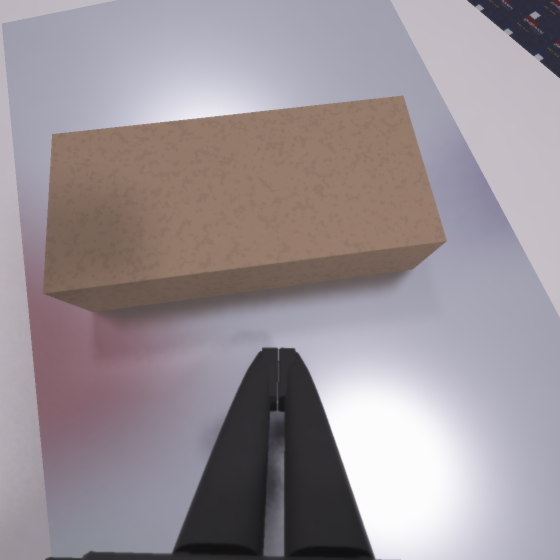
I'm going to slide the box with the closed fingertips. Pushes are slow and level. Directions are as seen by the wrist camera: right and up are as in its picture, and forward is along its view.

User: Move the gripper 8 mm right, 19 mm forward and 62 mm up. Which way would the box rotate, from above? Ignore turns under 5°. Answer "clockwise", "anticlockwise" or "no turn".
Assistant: anticlockwise
